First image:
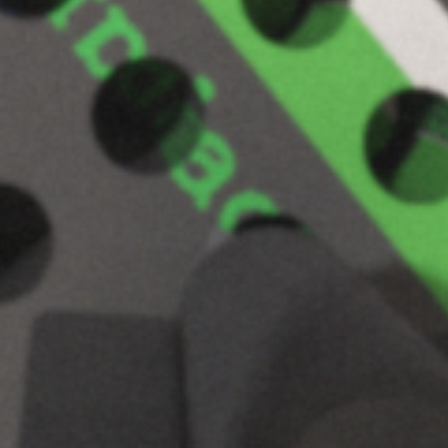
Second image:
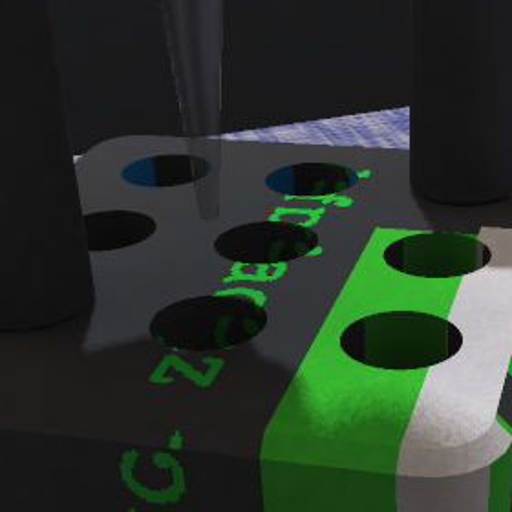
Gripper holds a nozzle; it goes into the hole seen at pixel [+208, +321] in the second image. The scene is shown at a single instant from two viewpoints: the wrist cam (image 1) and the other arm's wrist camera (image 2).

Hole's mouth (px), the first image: (271,273)
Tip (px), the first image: (218,237)
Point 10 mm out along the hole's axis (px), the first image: (282,291)
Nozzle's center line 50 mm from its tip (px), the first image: (279,343)
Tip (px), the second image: (209,216)
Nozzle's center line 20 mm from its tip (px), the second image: (194,37)
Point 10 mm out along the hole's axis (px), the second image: (199,239)
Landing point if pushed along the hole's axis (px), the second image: (217,287)
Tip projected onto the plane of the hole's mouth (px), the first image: (211,223)
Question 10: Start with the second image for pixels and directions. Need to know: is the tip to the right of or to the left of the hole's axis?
Right
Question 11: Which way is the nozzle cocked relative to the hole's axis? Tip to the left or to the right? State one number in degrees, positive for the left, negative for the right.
+1
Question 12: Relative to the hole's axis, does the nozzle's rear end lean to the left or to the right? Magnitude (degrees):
Right, 1°
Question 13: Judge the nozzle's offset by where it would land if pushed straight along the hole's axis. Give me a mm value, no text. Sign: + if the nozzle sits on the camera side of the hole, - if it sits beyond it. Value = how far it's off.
-8.4
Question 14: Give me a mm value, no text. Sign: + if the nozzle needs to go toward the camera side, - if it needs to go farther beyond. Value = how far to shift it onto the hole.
8.4
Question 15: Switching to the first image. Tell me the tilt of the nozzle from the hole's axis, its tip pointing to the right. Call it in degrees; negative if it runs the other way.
0
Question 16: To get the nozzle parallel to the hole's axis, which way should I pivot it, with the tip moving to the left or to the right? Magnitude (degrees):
0°
